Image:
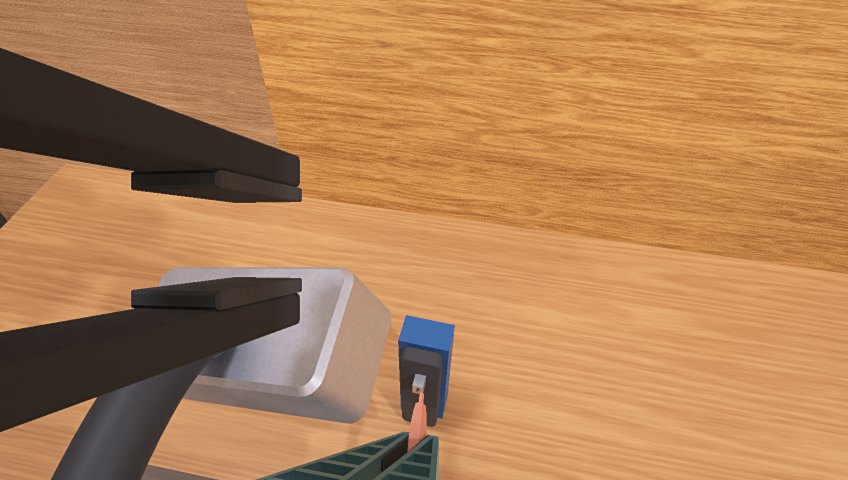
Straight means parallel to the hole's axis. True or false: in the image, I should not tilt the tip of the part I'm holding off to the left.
True
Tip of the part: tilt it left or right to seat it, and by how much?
Right by 8°
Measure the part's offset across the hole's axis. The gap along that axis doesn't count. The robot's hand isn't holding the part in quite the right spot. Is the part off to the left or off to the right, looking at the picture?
It's off to the right.
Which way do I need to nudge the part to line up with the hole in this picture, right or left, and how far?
Left, 2 mm
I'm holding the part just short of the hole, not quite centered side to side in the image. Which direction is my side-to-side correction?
Leftward.
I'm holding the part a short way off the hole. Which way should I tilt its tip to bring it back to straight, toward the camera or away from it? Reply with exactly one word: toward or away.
away
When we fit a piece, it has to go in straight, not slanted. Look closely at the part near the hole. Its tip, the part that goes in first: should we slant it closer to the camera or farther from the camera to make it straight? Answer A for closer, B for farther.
B
